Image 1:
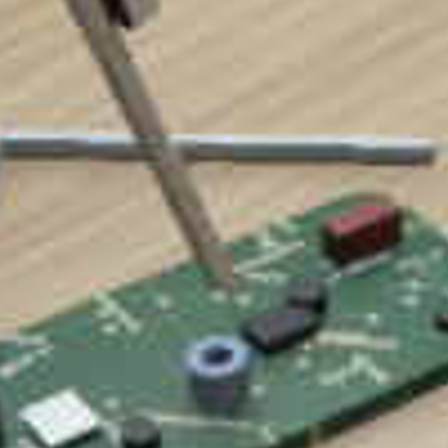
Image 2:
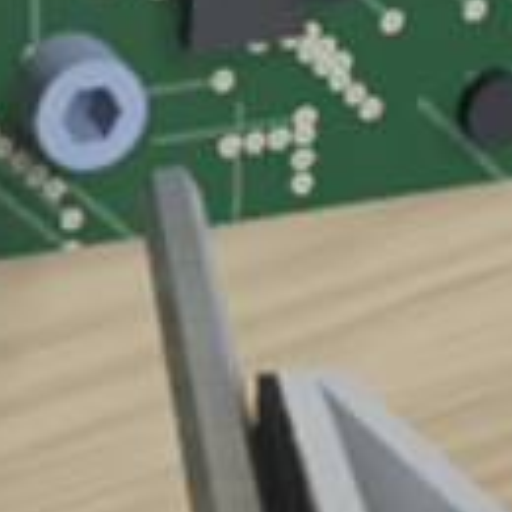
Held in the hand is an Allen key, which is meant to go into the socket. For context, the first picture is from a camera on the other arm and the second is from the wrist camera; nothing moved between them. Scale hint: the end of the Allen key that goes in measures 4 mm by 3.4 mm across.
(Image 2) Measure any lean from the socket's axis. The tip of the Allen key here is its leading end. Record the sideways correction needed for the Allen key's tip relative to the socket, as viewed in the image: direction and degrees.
Left, 16°
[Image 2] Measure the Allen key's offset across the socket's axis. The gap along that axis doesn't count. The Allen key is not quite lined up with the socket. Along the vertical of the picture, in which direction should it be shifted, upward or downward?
Upward
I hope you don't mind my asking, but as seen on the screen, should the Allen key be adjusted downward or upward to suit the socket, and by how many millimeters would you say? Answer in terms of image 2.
Upward, 1.2 mm
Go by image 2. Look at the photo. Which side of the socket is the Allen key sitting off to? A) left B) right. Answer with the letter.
B
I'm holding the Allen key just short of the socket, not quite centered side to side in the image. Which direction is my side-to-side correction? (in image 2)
Leftward.
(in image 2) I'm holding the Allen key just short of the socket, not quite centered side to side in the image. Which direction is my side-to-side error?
Rightward.
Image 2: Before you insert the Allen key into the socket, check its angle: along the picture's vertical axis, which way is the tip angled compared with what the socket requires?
Down
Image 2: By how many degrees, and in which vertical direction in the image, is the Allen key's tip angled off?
3° down
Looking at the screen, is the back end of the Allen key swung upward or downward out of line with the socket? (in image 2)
upward
